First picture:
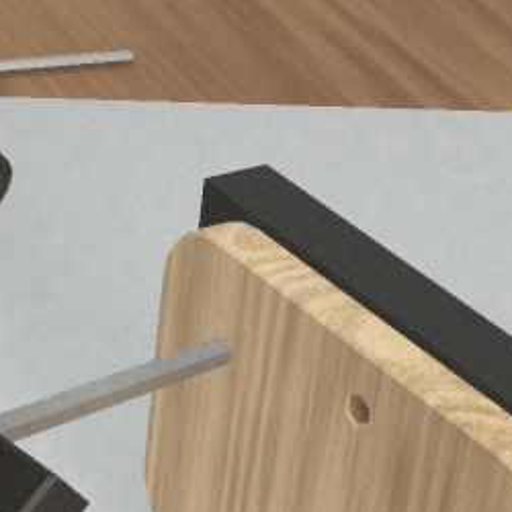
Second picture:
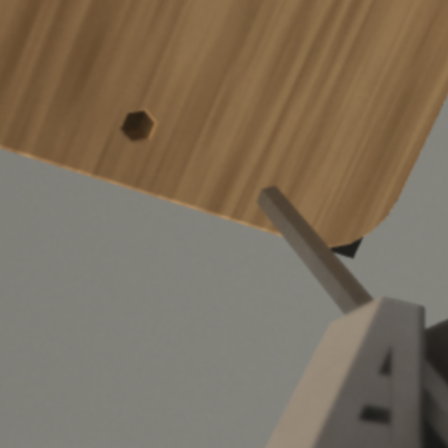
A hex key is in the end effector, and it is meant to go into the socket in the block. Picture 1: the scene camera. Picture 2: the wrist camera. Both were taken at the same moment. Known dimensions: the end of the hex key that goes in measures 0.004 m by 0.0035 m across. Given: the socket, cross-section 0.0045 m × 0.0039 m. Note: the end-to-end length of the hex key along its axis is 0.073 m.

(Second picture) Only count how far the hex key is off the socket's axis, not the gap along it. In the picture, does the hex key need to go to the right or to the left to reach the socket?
It needs to go to the left.

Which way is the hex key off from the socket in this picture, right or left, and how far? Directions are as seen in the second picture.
Right, 14.3 mm

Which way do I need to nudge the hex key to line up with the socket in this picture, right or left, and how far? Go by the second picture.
Left, 14.3 mm

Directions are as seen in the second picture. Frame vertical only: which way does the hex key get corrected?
Toward the top

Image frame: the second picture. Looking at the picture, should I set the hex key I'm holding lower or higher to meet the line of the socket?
higher

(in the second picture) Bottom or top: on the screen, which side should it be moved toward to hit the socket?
top

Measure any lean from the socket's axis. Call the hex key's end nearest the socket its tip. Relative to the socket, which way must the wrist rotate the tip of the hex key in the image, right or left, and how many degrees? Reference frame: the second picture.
Left, 6 degrees

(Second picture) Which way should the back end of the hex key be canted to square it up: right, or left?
It should be canted right.
